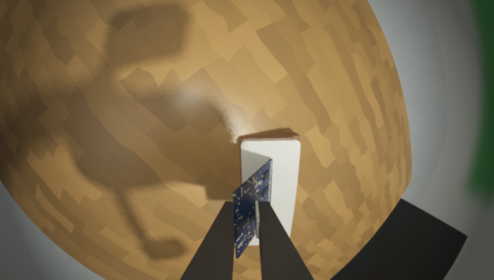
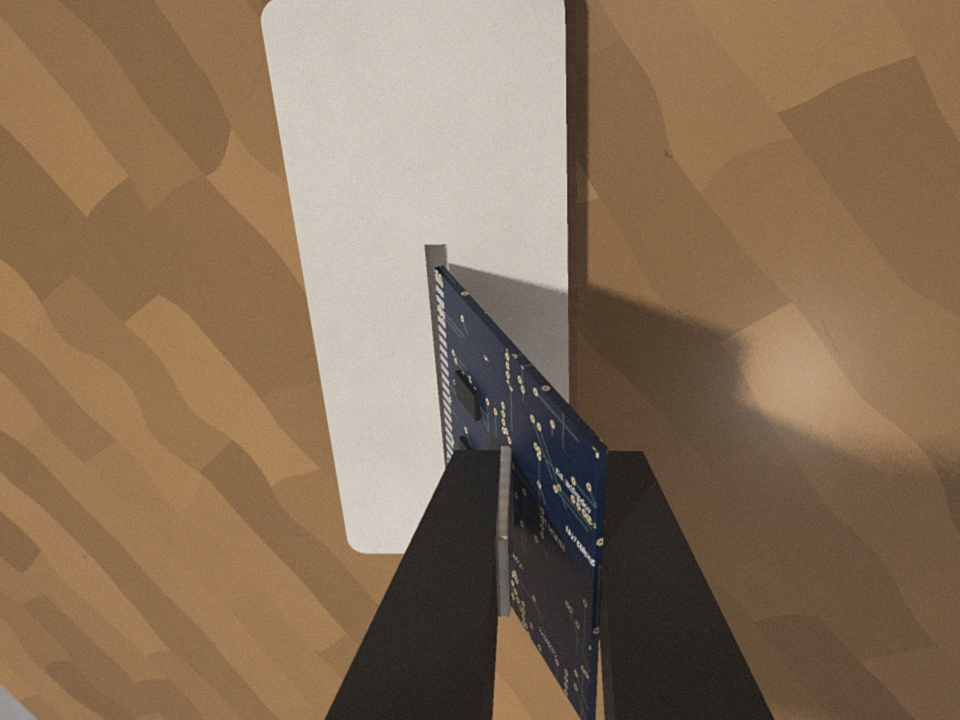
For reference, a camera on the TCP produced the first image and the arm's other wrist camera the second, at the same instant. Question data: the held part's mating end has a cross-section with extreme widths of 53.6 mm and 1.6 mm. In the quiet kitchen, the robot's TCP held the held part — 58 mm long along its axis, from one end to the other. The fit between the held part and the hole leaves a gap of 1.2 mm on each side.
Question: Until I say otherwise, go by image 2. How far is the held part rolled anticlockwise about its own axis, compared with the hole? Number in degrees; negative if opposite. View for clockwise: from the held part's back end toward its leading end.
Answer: -1
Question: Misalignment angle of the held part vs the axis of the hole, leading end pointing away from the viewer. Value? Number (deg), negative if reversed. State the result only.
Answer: 4
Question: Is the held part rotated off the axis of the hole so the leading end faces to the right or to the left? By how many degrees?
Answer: left, 26°
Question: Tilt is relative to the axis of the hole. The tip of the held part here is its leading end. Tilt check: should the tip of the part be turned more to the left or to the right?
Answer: right
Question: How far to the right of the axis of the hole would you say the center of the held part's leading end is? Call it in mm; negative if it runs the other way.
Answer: 0
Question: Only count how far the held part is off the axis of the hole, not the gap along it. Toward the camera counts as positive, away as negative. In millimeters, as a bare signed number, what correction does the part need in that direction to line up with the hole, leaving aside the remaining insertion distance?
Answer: 2
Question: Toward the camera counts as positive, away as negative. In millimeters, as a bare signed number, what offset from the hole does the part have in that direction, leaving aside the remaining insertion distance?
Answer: -2
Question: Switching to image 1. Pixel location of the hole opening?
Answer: [269, 189]
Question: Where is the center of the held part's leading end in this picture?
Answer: [269, 188]
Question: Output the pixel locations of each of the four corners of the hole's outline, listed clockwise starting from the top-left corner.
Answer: [267, 158], [272, 158], [270, 215], [265, 215]
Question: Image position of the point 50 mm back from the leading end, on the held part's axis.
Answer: [241, 224]
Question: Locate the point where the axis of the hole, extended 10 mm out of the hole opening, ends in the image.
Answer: [270, 195]
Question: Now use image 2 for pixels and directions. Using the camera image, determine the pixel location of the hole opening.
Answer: [447, 382]
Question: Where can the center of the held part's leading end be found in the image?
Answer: [446, 395]
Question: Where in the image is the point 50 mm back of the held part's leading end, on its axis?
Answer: [571, 568]
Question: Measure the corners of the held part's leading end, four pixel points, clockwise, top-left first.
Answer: [434, 270], [442, 268], [457, 502], [450, 504]
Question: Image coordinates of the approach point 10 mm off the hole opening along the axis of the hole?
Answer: [442, 412]
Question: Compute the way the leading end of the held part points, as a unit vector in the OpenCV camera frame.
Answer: [-0.39, -0.48, 0.79]
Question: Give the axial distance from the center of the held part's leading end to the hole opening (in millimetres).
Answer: 2 mm
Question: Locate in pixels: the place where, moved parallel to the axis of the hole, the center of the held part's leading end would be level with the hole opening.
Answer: [447, 390]
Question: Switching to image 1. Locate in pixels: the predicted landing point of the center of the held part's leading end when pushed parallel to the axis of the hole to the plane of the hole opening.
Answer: [269, 187]
